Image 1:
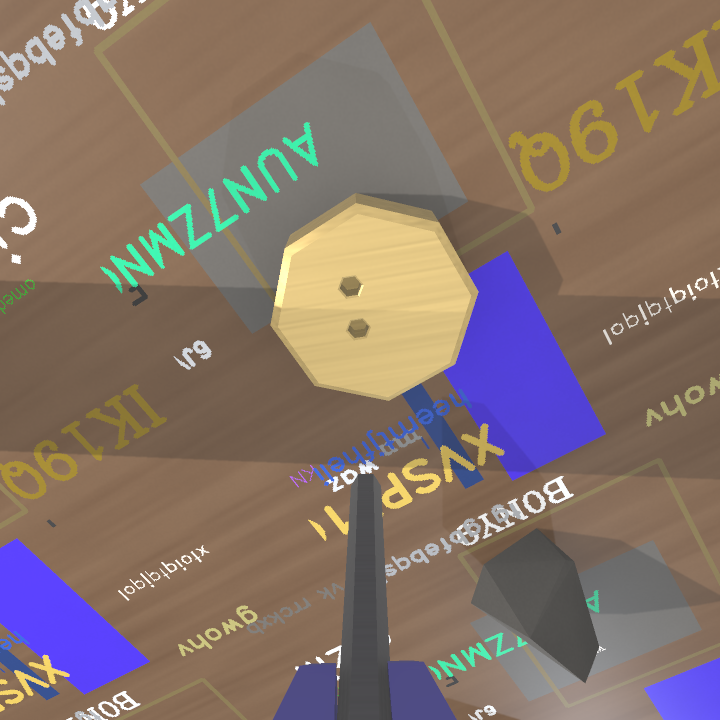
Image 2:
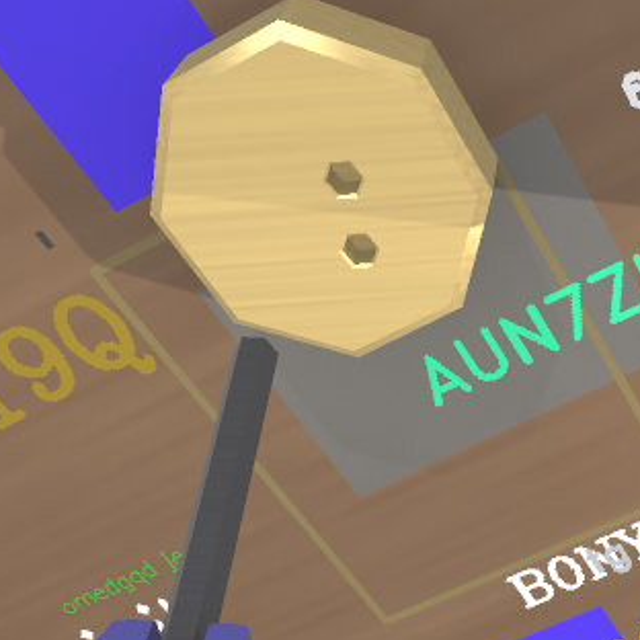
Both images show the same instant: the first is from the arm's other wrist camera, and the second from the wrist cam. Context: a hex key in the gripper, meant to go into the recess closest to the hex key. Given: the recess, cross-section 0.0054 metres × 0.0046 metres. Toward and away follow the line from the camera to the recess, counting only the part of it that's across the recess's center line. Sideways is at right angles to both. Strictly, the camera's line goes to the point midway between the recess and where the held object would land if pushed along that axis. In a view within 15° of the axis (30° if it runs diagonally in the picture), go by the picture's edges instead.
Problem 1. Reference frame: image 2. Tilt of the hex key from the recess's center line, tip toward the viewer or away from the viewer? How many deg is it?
9° toward

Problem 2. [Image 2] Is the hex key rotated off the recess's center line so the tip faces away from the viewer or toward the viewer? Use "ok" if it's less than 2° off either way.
toward

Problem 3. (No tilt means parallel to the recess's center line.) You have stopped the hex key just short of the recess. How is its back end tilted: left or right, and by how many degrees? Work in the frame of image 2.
Right, 5°

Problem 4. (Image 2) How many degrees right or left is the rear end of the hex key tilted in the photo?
5° right.

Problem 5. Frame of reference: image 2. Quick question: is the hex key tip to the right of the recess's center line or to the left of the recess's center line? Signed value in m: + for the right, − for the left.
-0.0019

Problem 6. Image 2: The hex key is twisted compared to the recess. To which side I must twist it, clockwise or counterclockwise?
Counterclockwise

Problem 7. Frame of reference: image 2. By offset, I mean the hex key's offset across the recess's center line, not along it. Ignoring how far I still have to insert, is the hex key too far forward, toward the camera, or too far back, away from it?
It's too far forward.

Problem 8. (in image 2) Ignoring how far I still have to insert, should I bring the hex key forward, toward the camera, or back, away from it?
I should bring it back.
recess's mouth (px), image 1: [358, 329]
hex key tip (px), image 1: [365, 485]
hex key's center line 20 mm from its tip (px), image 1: [365, 551]
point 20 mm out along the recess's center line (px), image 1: [359, 362]
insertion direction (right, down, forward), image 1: [-0.01, -0.41, 0.91]
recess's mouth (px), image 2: [343, 180]
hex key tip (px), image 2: [256, 350]
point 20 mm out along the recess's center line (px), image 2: [322, 234]
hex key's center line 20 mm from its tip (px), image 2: [226, 476]
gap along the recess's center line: 0.0602 m
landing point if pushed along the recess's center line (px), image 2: [337, 157]
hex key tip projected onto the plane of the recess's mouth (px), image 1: [361, 341]

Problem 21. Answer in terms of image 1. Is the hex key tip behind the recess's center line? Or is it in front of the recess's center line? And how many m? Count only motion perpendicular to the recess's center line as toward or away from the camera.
0.0033 m behind

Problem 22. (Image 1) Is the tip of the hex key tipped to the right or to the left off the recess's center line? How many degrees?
1° right

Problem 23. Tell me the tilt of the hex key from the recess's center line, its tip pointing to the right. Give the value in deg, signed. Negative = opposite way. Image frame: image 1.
1
